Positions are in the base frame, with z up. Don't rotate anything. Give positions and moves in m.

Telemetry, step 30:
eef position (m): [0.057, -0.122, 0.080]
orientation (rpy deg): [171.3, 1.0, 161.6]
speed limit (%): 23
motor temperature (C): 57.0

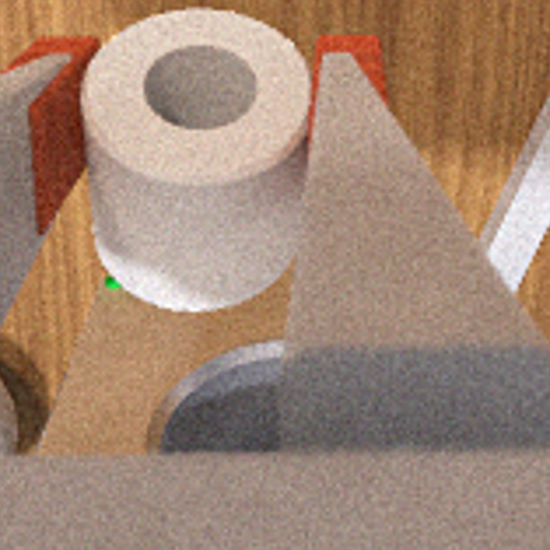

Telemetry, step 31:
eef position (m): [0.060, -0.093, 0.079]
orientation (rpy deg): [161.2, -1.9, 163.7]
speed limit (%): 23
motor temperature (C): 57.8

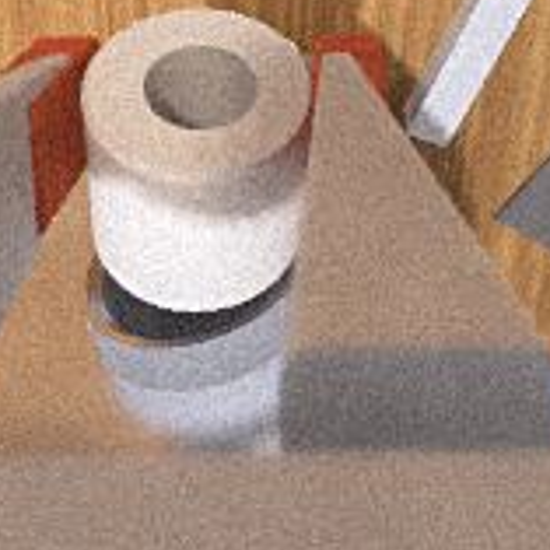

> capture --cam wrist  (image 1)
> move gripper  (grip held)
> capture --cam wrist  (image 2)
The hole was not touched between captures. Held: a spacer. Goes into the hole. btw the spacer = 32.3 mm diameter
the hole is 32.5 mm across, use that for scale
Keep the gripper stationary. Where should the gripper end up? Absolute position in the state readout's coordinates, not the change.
[0.060, -0.093, 0.079]

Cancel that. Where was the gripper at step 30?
[0.057, -0.122, 0.080]

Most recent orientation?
[161.2, -1.9, 163.7]
